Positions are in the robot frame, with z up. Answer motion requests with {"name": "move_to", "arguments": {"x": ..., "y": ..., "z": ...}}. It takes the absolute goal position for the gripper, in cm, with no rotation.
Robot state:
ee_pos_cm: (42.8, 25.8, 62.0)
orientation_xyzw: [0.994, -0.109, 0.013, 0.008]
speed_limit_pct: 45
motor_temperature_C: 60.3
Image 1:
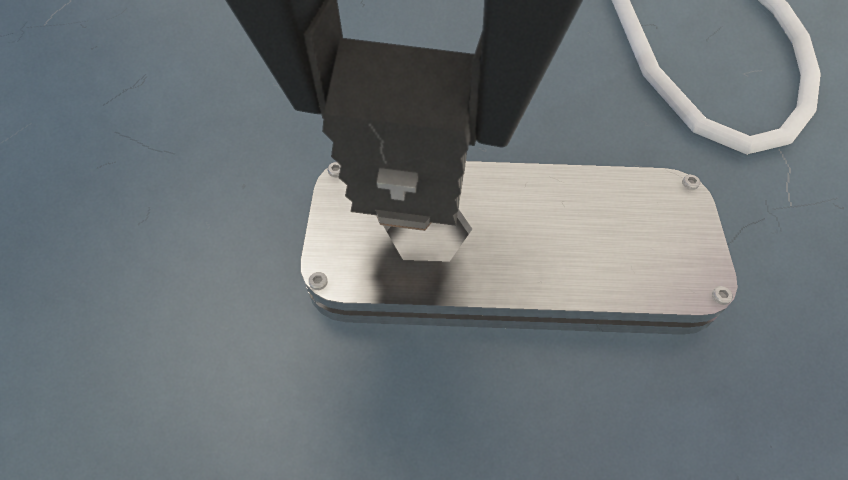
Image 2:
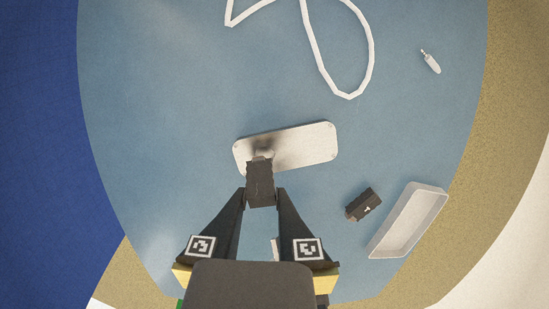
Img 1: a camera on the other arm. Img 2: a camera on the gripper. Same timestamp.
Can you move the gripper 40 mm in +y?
{"name": "move_to", "arguments": {"x": 42.8, "y": 29.8, "z": 62.0}}
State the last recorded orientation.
[0.994, -0.109, 0.013, 0.008]
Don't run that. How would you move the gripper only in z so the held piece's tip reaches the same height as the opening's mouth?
{"name": "move_to", "arguments": {"x": 42.8, "y": 25.8, "z": 60.9}}
